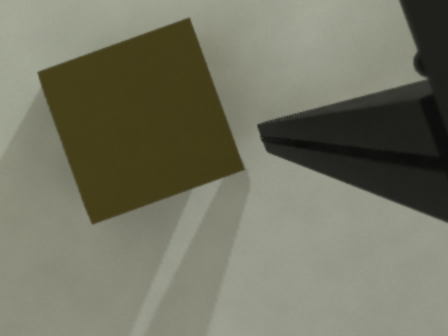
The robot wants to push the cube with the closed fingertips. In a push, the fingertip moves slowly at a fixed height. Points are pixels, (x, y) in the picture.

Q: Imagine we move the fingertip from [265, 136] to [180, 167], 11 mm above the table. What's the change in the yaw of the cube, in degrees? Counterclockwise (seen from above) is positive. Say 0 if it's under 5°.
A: -17
